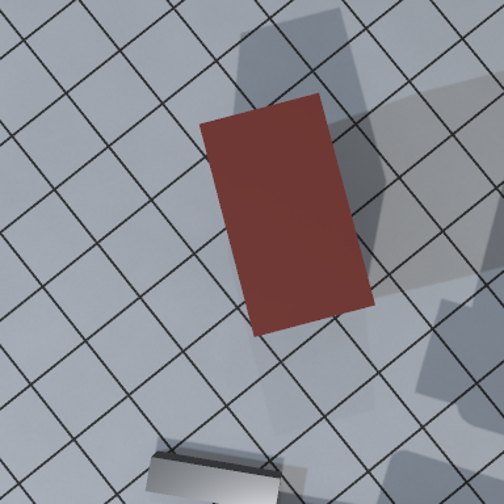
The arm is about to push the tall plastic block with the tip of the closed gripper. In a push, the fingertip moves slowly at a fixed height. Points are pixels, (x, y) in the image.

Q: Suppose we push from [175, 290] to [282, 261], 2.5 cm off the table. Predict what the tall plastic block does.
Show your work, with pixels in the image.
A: In the image, it goes mostly right.
The center of mass is at [292, 222].
The push's line passes below the center of mass.
Pushing right, below the center of mass, turns it counterclockwise.
Answer: It slides, and turns counterclockwise by about 20° (seen from above).
